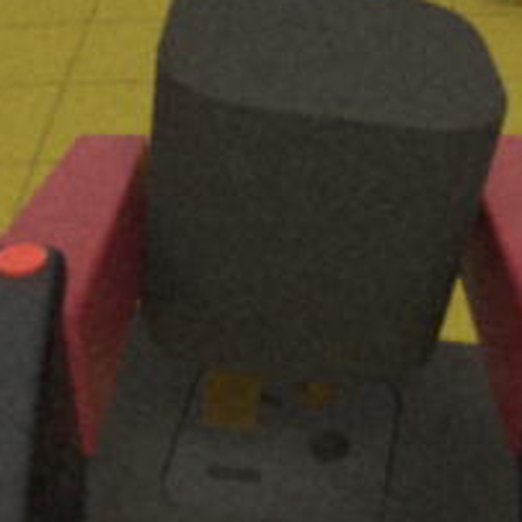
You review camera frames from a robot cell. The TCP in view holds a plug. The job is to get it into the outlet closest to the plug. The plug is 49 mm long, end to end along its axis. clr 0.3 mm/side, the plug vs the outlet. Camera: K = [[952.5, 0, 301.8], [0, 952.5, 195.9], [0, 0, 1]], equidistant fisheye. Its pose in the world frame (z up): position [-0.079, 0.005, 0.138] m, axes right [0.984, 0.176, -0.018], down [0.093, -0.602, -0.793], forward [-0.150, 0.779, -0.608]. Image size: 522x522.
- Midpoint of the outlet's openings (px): (284, 440)
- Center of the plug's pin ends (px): (270, 393)
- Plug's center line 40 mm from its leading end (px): (319, 119)
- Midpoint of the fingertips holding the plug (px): (302, 191)
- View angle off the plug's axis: 45.1°
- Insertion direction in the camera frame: [0.02, 0.79, 0.61]
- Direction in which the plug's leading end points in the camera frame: [-0.14, 0.83, 0.54]
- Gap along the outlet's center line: 4.3 mm
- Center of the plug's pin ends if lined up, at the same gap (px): (283, 419)
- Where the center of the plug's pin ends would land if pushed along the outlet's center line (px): (272, 415)
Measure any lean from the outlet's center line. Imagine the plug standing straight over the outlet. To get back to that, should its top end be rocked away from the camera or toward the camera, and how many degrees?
Toward the camera, 3.6 degrees.
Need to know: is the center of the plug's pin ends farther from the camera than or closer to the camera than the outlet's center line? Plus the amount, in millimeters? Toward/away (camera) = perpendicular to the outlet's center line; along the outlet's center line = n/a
Farther, 4.3 mm
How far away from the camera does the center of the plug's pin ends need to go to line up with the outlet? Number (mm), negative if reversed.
-4.3
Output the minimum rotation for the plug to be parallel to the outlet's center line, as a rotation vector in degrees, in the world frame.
[6, -8, 0]
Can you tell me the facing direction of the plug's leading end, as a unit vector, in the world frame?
[-0.15, -0.10, -0.98]
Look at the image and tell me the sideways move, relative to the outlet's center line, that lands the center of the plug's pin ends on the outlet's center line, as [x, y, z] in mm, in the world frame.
[2.3, -3.8, 0.0]
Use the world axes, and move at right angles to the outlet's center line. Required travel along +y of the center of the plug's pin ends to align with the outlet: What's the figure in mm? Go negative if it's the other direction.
-3.8
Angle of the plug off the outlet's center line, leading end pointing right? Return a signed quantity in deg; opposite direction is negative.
-9.6
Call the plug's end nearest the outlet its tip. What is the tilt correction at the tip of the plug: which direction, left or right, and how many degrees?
Right, 9.6°
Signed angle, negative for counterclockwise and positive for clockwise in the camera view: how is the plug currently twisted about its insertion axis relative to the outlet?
-10.2°
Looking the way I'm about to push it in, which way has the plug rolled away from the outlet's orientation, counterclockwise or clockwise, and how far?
Counterclockwise, 10.2°.
